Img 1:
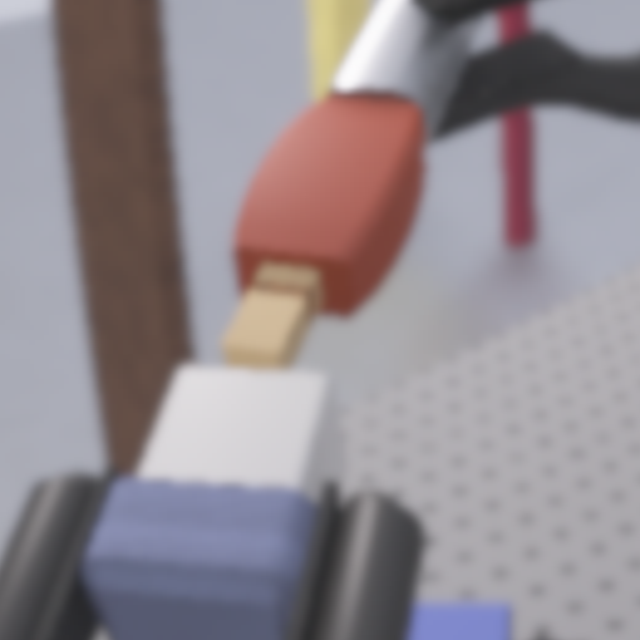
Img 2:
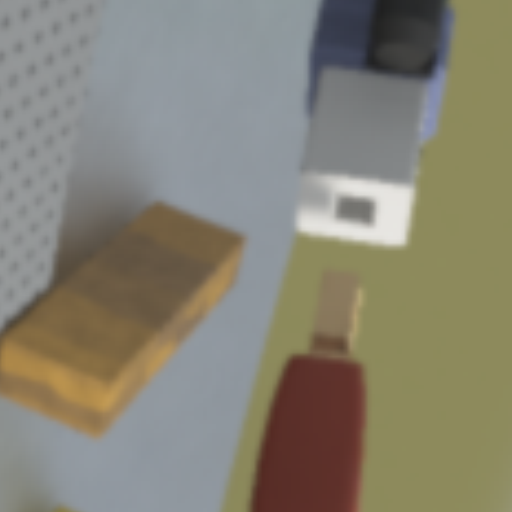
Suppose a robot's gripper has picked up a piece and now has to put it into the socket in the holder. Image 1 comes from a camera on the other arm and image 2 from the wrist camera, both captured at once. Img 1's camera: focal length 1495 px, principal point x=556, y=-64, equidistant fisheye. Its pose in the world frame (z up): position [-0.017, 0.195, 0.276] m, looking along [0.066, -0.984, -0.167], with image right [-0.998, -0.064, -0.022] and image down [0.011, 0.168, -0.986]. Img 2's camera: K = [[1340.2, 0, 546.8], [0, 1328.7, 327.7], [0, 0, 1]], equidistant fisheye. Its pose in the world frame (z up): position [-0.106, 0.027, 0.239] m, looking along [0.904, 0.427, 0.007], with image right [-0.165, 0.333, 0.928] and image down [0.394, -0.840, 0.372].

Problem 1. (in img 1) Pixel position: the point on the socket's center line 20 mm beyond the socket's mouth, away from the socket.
x=309, y=276
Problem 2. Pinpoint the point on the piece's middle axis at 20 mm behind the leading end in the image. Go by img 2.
x=314, y=461
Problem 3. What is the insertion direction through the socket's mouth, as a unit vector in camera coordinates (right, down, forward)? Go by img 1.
[-0.06, 0.42, -0.91]
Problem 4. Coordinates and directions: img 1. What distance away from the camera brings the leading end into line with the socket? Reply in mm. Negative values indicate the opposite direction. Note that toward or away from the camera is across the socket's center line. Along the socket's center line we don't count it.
-1
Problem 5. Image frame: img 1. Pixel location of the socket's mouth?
x=264, y=422
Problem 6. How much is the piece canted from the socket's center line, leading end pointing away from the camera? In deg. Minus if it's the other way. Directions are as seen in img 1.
3
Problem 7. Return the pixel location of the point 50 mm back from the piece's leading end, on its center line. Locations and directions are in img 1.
x=399, y=77
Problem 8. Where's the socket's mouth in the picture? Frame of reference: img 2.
x=353, y=210
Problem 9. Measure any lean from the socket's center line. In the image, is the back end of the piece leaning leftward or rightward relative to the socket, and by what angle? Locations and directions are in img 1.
Rightward, 6°
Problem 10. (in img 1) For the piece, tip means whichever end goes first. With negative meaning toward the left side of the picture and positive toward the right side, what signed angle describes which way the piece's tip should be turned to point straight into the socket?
+6°
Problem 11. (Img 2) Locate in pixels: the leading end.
x=341, y=284
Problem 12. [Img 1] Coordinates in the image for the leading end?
x=252, y=364
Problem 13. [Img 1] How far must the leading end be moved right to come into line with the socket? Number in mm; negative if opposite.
2
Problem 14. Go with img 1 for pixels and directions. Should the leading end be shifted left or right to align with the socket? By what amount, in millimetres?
Right, 2 mm
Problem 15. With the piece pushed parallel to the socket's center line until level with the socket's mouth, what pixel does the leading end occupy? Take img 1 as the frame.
x=233, y=421
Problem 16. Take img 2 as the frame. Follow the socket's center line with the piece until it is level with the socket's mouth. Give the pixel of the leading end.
x=352, y=222
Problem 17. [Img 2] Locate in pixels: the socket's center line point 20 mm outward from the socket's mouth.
x=324, y=391
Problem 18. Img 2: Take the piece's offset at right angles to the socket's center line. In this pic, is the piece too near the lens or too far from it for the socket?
Too far
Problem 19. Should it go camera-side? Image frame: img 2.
Yes.
